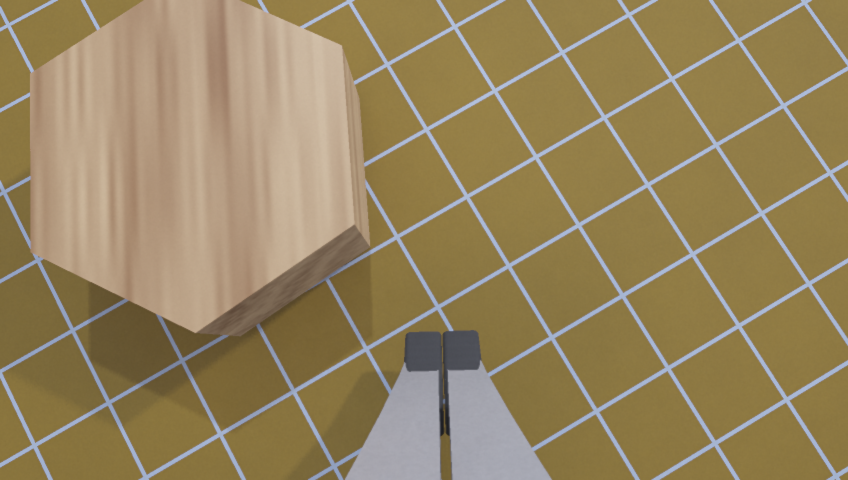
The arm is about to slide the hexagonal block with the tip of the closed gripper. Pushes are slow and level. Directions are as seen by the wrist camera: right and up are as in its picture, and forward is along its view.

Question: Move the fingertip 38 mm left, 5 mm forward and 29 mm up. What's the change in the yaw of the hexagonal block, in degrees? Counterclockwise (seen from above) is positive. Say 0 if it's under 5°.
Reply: 0
